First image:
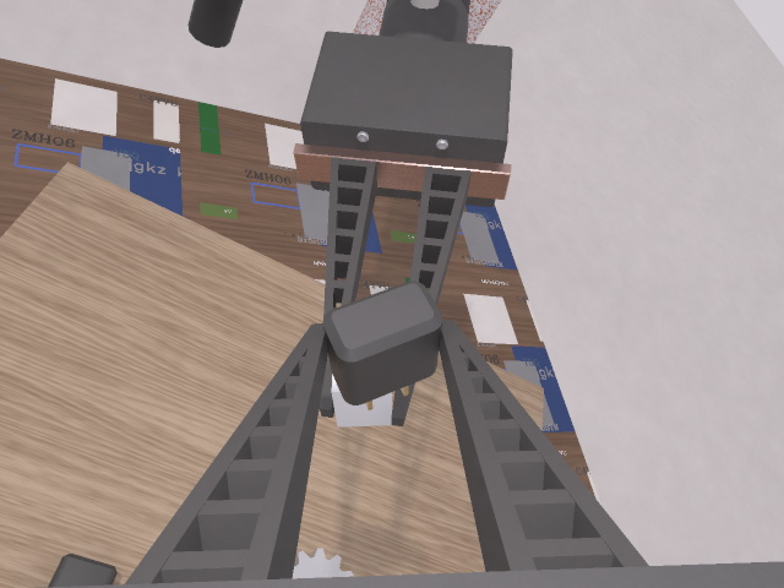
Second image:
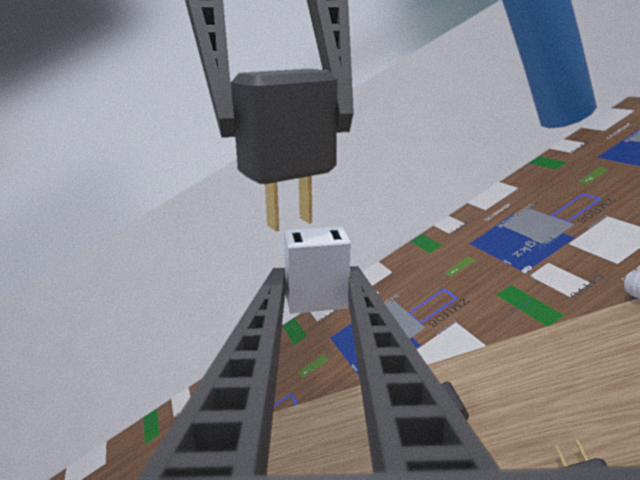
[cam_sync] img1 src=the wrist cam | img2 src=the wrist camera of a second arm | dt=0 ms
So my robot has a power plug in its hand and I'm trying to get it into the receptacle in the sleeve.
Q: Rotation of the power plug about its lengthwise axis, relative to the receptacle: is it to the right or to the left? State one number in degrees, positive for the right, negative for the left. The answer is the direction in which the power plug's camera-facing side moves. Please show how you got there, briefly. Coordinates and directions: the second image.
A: Across its tip, its midline runs from (271, 229) to (307, 220)
Matched to the receptacle, that would run from (268, 226) to (310, 223)
So it's rolled about 22° to the right
Answer: +22
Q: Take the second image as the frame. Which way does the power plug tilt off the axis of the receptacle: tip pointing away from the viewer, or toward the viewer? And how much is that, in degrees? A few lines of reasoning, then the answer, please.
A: Tip at (289, 225)
30 mm back along its center line: (286, 136)
If it were straight, that would be at (288, 138)
The difference has a component of 2.1 px away from the viewer
At about 0.9 px/mm, that's 2.1 / 0.9 = 2.3 mm
Its back end leans asin(2.3 / 30) = 4° that way, so its tip points toward the viewer
Answer: Toward, 4°
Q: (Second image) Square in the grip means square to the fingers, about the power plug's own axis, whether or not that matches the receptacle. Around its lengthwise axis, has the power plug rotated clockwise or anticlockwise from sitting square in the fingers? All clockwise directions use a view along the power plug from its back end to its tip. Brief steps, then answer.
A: Across its tip, its midline runs from (271, 229) to (307, 220)
Square in the fingers, that would run from (268, 226) to (310, 223)
So it's rolled about 22° anticlockwise
Answer: Anticlockwise
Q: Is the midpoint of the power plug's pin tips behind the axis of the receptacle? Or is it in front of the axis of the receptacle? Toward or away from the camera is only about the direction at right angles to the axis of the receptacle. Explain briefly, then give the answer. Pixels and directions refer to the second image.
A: The second image: tip at (289, 225), receptacle at (316, 236)
The first image: tip at (384, 395), receptacle at (361, 374)
Let g be the gap along the axis, d the offset away from the second image's camera, and s the offset to the right in the second image
s ≈ -8.9 mm
In the second image it looks 3.6 mm out along the axis: 0.89 g + 0.45 d + 0.01 s = 3.6
In the first image it looks -7.4 mm out along the axis: 0.53 g - 0.83 d + 0.19 s = -7.4
Solving: g = 0.5 mm, d = 7.2 mm
Answer: Behind
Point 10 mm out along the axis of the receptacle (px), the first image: (360, 358)
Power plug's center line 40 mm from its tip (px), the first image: (383, 333)
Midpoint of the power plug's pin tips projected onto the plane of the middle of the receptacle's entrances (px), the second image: (290, 226)
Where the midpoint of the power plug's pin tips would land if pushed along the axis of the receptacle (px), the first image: (384, 395)
